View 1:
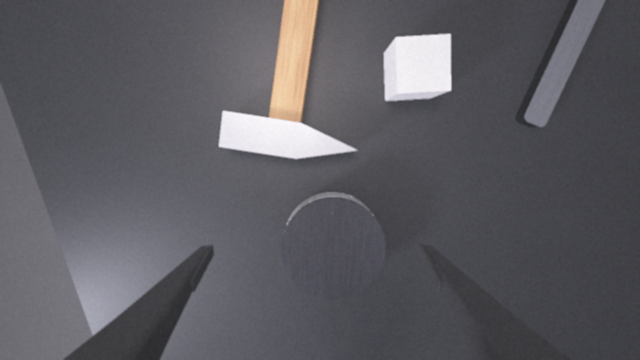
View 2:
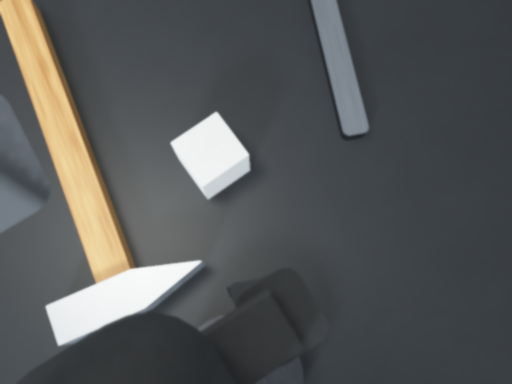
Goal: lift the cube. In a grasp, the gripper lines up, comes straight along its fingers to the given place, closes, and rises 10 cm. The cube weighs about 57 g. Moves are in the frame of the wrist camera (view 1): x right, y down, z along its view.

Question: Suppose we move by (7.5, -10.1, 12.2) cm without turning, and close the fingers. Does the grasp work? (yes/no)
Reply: yes

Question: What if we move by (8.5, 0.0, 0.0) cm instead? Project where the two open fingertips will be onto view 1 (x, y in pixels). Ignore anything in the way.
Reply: (423, 249) and (627, 248)

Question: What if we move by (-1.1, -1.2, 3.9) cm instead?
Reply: (218, 209) and (374, 208)

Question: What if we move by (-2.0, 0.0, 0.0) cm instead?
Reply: (163, 249) and (369, 248)

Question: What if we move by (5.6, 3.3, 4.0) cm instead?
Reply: (345, 294) and (498, 293)
